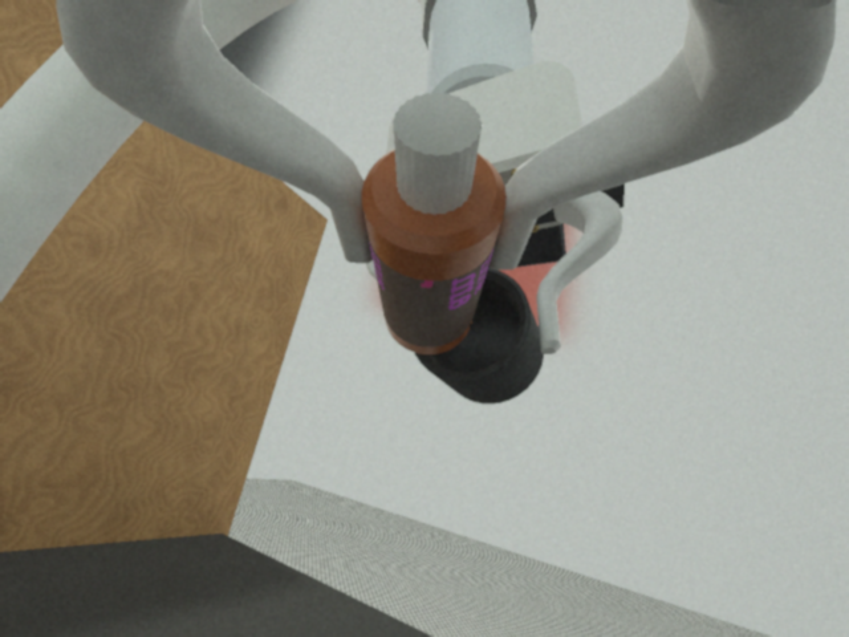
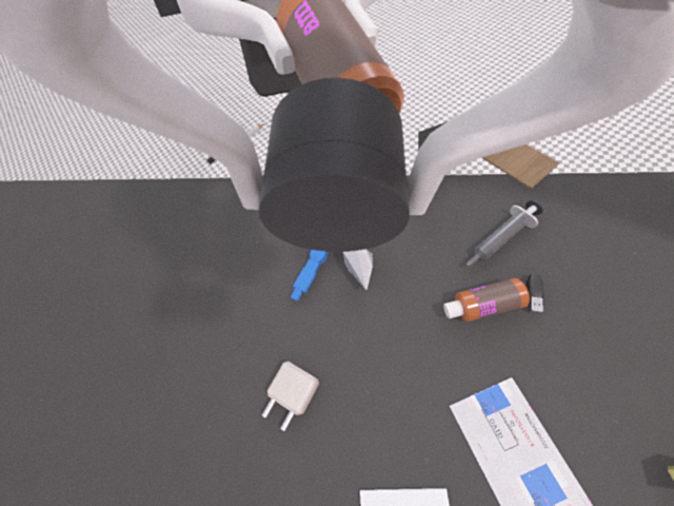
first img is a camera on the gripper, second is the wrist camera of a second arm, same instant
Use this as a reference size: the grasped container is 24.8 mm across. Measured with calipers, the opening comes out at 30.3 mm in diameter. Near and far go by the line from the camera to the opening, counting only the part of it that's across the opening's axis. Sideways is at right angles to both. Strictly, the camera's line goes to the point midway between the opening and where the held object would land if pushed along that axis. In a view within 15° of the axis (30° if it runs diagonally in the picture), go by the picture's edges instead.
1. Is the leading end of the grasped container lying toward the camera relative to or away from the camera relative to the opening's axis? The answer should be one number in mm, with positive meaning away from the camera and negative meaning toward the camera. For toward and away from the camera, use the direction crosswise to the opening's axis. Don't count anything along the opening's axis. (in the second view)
1.0

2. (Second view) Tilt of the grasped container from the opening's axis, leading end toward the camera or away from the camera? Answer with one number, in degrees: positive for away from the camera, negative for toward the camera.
1

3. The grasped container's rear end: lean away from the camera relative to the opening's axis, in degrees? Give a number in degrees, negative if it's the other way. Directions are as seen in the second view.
-1

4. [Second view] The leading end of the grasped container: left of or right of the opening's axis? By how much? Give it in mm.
right, 9.3 mm

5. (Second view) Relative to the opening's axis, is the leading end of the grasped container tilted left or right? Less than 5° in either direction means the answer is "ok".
right

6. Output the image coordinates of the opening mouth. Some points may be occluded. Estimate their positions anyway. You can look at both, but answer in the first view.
[466, 320]

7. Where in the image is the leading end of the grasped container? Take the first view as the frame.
[428, 315]

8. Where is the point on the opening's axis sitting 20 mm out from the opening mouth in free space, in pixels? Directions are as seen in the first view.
[442, 288]

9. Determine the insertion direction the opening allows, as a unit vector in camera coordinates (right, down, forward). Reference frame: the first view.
[0.39, 0.40, 0.83]

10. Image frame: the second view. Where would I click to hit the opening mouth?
[336, 135]

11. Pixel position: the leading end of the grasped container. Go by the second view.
[368, 120]

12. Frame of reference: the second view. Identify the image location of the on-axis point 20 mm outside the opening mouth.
[338, 86]

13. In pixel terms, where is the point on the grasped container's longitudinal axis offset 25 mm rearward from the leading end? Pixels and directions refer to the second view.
[337, 66]

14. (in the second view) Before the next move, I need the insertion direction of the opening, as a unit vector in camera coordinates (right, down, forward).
[-0.03, 0.91, -0.41]

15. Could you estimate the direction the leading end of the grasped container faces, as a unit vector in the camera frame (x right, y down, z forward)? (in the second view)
[0.38, 0.85, -0.37]

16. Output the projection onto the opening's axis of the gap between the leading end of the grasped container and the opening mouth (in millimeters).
6.8 mm

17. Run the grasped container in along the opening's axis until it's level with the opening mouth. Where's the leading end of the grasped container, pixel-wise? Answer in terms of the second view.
[369, 138]

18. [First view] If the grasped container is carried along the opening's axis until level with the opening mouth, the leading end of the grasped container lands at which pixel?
[436, 325]

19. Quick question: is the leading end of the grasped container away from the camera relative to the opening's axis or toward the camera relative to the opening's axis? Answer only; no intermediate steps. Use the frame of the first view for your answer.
away
